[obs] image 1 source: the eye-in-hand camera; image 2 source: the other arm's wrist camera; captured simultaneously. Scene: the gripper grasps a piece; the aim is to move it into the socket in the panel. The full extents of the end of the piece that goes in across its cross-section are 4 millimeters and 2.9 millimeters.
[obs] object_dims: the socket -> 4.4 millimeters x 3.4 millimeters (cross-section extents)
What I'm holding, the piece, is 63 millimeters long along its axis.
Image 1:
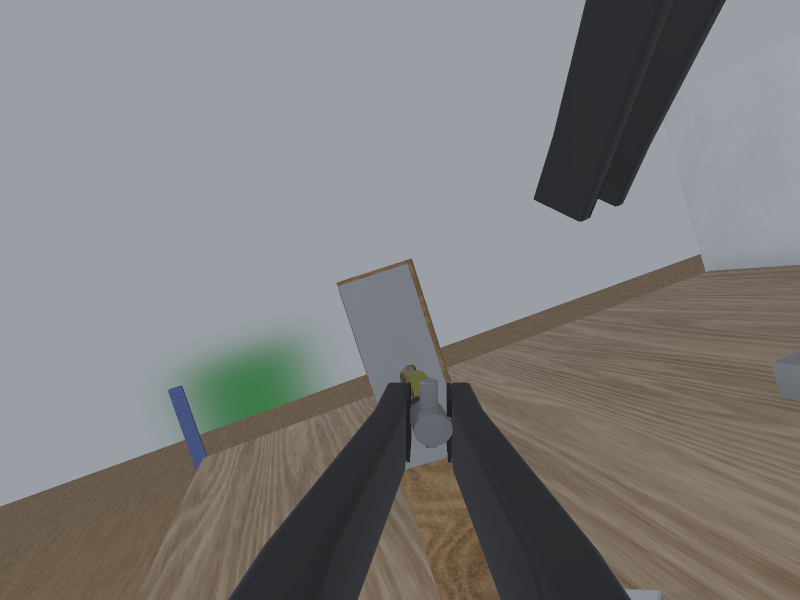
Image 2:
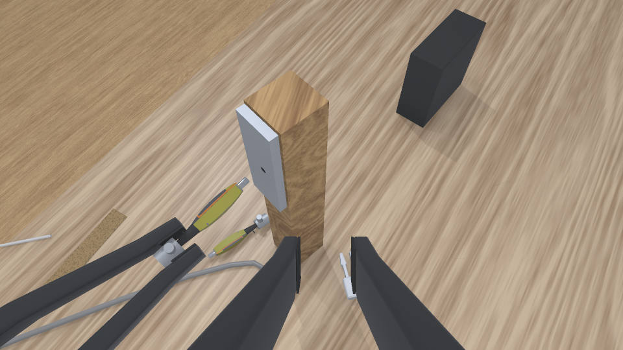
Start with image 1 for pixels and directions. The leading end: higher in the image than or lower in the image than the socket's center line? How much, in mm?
1.7 mm higher
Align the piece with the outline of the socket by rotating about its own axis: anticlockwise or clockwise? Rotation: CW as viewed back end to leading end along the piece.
anticlockwise
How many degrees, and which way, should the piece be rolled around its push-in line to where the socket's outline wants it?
17° counterclockwise.
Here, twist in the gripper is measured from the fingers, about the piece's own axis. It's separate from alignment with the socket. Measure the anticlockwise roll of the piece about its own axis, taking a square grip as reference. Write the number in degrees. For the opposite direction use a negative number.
0
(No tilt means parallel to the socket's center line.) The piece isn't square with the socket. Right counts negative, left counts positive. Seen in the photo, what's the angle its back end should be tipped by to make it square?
7°
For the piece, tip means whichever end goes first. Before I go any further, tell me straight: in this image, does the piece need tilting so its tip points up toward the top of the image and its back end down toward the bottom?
No
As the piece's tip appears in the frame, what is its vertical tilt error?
Tip tilted up
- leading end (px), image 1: [408, 370]
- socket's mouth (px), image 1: [410, 369]
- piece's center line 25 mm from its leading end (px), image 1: [416, 389]
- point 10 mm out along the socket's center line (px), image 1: [409, 374]
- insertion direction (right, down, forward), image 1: [0.03, -0.08, 1.00]
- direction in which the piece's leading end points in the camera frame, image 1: [-0.10, -0.12, 0.99]
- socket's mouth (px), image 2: [263, 170]
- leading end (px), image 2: [247, 179]
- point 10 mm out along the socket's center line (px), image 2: [249, 179]
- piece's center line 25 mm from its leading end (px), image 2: [214, 210]
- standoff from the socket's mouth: 11.1 mm
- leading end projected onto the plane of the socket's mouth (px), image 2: [262, 168]
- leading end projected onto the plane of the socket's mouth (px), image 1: [408, 364]
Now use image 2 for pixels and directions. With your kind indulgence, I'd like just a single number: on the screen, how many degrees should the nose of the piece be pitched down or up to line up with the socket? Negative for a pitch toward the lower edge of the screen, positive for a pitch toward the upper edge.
-8°
